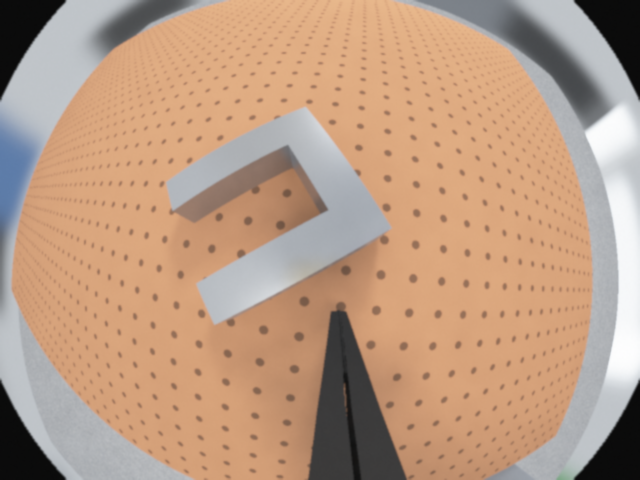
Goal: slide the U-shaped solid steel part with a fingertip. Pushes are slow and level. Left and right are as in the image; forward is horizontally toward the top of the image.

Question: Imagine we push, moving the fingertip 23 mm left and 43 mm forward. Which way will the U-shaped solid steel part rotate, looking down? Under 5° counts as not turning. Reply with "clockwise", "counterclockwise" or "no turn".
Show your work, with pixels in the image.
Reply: The push goes from (337, 315) to (295, 236).
In the image, it goes mostly up.
The center of mass is at (276, 201).
The push's line passes through the center of mass.
Pushing up, through the center of mass, slides it with almost no turn.
Answer: no turn

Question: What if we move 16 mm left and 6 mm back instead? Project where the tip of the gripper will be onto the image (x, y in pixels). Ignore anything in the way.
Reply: (308, 326)

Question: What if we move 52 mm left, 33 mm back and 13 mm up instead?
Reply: (238, 375)

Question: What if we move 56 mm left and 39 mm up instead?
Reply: (203, 322)

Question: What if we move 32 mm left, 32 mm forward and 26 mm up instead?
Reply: (269, 249)
